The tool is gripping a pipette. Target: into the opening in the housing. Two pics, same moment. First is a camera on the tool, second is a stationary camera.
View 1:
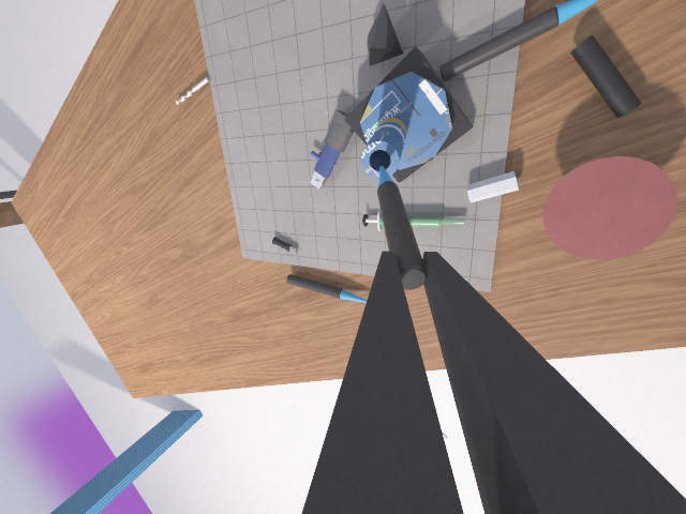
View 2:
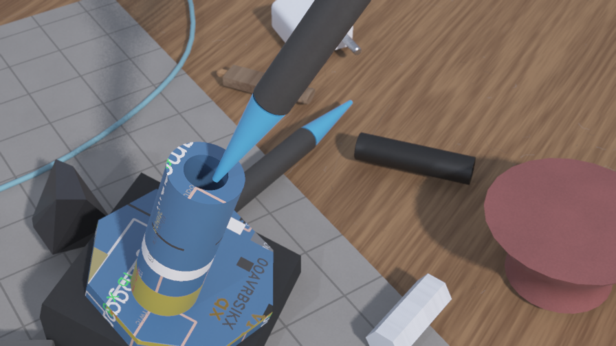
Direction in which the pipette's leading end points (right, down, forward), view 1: [0.00, -0.60, 0.80]
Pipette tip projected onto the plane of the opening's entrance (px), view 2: [214, 181]
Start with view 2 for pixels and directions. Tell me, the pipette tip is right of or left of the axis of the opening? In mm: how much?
3.3 mm right
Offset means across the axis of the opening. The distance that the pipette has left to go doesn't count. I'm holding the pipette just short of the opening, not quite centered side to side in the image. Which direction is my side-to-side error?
Rightward.
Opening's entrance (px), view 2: [206, 172]
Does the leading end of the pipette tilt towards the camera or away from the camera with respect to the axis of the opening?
Towards
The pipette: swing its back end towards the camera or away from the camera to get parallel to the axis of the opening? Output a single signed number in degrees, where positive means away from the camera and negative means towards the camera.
-7.6
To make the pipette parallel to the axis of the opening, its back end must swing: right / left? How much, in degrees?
11.3 degrees left
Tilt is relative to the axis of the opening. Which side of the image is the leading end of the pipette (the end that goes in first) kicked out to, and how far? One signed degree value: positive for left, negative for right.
11.3°
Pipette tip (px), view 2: [215, 179]
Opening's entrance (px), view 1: [379, 160]
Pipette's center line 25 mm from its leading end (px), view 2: [256, 122]
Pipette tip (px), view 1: [381, 167]
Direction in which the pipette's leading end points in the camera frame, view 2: [-0.50, 0.63, 0.59]
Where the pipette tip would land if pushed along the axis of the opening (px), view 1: [381, 166]
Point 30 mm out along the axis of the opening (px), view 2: [231, 102]
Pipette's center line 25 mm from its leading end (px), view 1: [386, 184]
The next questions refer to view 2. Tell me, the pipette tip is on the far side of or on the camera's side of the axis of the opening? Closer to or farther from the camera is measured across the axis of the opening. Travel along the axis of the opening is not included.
Camera's side
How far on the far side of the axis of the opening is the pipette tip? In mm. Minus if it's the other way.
-2.2
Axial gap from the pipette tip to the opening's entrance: 0.9 mm
